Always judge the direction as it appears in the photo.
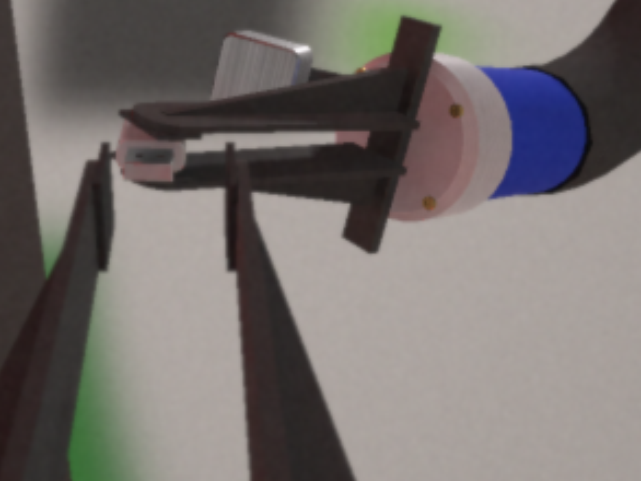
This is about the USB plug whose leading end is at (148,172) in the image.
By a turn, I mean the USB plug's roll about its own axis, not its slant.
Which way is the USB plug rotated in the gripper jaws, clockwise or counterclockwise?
counterclockwise
